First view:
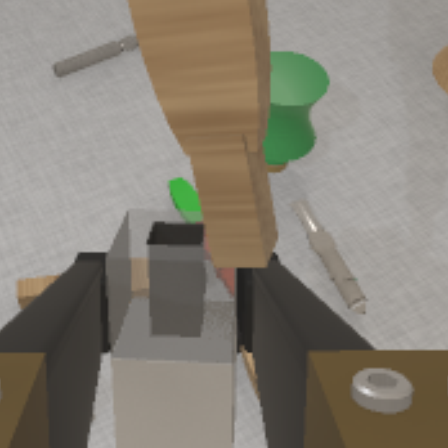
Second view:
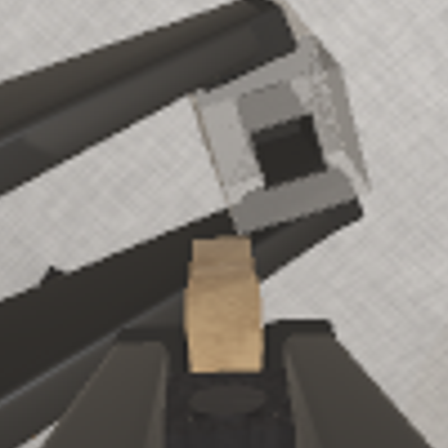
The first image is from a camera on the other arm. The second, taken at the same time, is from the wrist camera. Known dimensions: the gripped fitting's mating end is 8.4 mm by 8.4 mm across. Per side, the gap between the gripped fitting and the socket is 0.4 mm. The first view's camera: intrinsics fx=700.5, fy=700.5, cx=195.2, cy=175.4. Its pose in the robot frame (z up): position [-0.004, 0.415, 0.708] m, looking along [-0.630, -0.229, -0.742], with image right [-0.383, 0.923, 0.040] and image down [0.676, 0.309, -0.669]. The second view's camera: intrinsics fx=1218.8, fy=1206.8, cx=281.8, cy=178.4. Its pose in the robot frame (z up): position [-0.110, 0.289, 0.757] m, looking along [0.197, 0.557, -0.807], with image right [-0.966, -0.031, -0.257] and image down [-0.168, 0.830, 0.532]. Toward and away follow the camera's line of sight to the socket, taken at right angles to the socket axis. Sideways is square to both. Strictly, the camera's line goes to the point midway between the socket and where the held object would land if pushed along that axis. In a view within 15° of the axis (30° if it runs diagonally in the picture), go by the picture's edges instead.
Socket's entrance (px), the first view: [176, 233]

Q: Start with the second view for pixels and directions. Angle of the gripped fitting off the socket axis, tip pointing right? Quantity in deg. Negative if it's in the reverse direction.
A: 3

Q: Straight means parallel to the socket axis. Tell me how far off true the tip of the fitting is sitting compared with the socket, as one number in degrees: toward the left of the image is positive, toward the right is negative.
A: -3°
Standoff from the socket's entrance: 4 mm
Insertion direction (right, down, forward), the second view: [-0.18, -0.36, 0.92]

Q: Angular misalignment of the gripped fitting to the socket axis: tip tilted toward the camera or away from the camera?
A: Away

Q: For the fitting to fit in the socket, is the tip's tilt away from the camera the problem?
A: Yes
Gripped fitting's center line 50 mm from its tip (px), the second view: [227, 392]
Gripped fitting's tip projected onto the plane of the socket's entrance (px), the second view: [218, 254]
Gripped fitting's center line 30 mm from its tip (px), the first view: [211, 69]
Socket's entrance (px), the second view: [288, 152]

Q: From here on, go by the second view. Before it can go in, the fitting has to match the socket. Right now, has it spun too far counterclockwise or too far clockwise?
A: clockwise

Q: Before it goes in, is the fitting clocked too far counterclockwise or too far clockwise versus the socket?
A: clockwise
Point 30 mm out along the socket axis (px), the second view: [333, 231]

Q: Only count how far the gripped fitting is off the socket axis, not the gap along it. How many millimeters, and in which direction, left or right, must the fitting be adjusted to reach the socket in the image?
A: 16 mm, right

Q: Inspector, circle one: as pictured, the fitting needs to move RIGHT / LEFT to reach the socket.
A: Right
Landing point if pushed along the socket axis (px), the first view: [246, 274]
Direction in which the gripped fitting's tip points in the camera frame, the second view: [-0.06, -0.21, 0.97]
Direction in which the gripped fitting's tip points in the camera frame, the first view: [0.19, 0.90, 0.39]
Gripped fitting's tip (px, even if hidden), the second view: [222, 264]

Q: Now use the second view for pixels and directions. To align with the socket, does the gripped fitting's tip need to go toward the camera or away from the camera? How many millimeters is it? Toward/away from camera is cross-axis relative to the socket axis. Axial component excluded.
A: Toward, 11 mm
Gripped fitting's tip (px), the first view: [247, 253]

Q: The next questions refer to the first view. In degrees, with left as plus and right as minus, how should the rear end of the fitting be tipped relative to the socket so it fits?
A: -11°

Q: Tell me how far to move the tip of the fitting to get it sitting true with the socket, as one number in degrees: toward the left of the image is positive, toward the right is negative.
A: 11°
